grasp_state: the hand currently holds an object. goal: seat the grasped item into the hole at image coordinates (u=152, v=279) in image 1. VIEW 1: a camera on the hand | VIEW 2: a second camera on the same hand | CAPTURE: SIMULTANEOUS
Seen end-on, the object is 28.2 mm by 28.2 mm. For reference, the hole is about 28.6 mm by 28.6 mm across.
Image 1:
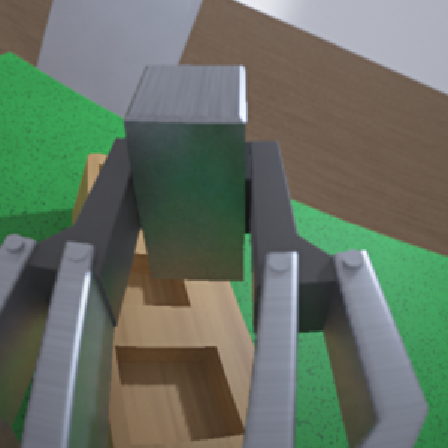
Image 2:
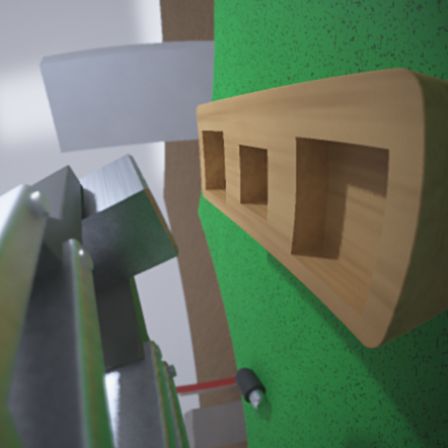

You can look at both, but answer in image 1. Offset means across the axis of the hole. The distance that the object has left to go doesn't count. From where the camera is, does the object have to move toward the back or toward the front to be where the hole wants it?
back
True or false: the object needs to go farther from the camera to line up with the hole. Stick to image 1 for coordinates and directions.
True
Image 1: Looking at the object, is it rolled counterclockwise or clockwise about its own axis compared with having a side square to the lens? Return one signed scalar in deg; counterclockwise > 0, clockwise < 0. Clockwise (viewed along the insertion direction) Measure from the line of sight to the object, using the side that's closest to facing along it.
-7
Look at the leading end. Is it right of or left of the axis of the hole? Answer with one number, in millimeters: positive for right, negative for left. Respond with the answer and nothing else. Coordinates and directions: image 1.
11.1
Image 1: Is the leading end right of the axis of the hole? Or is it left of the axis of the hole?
right
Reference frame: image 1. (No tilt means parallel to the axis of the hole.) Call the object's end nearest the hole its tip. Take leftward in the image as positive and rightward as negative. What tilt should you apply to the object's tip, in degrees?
20°
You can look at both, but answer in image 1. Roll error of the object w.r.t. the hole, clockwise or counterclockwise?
clockwise
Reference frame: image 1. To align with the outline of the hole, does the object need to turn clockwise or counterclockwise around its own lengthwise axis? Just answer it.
counterclockwise
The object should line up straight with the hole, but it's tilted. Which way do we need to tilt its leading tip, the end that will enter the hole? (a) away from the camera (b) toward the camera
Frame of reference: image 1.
b
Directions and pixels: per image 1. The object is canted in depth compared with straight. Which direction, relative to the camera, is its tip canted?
Away from the camera
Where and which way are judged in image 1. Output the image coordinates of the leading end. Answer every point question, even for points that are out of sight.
(200,249)
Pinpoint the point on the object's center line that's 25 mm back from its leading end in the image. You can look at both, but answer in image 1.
(196,197)
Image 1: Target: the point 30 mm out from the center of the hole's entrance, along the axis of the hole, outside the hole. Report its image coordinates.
(173,235)
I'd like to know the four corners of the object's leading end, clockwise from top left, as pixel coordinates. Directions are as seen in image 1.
(166,221), (239,223), (240,280), (156,277)
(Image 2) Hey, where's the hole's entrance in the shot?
(252,179)
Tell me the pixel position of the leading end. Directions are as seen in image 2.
(155,200)
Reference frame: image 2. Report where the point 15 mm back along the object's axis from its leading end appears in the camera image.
(116,220)
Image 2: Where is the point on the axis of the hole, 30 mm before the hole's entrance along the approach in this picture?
(187,185)
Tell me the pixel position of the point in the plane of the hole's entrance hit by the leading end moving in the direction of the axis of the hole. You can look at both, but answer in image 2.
(276,188)
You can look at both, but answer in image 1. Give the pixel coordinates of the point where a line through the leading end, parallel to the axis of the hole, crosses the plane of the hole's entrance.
(162,320)
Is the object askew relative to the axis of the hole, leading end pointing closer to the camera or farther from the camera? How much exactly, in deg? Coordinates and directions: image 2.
7° closer
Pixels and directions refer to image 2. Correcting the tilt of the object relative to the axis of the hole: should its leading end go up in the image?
no
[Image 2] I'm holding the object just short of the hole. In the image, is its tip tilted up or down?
Up
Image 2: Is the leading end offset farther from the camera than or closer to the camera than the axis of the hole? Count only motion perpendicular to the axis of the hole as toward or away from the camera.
closer
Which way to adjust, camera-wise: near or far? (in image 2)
Far.
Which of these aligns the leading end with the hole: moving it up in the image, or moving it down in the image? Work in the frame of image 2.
up
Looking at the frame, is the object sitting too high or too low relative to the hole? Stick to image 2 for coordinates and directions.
Too low
